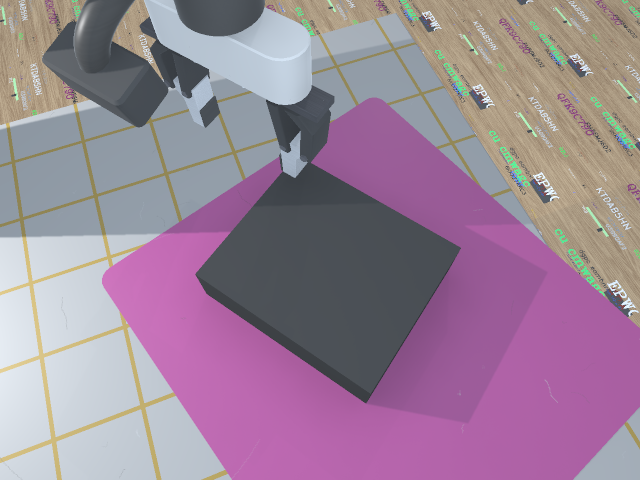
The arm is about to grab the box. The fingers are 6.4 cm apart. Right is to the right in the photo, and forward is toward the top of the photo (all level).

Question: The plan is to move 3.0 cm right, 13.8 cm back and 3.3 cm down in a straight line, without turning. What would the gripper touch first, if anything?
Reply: The box
